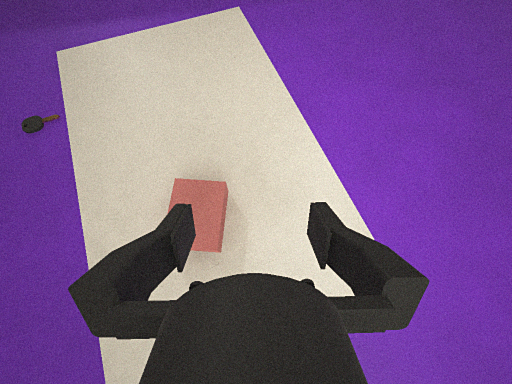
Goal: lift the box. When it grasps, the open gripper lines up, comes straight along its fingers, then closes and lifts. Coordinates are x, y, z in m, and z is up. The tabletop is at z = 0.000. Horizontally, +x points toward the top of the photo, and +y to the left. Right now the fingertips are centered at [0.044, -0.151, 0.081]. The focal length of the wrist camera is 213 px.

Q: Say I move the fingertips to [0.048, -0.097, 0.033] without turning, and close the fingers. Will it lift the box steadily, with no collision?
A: No.

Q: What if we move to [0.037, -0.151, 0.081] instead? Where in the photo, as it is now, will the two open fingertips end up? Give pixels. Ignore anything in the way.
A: [192, 231] and [309, 229]

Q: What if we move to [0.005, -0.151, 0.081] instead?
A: [187, 288] and [313, 285]
